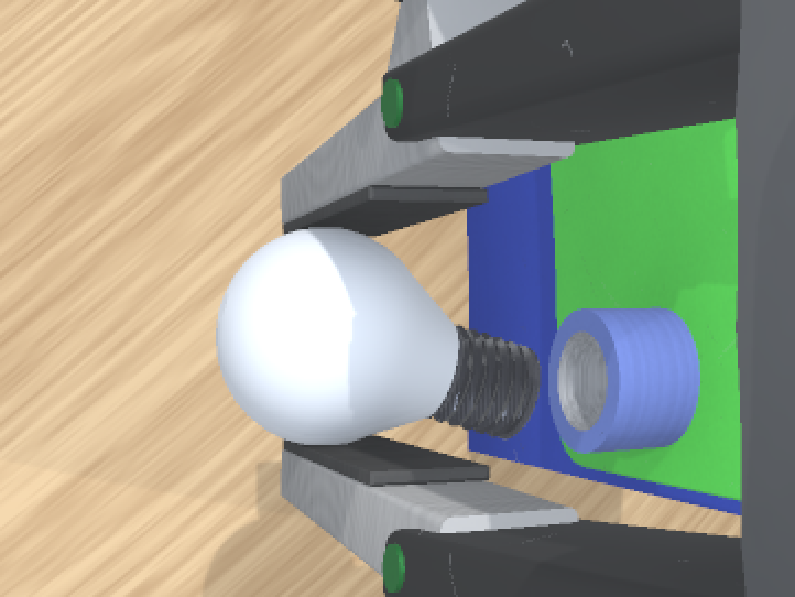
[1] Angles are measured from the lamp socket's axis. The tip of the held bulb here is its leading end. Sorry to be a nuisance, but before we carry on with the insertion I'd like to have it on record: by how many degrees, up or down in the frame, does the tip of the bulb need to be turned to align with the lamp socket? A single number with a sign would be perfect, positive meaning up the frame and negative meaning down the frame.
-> +16°

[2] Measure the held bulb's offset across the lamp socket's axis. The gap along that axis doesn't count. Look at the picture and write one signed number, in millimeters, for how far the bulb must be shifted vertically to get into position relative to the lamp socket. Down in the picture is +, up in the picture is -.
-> -1.4 mm

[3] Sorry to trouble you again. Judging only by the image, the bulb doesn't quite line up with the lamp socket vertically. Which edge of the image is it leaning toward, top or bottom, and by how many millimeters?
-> Bottom, 1.4 mm
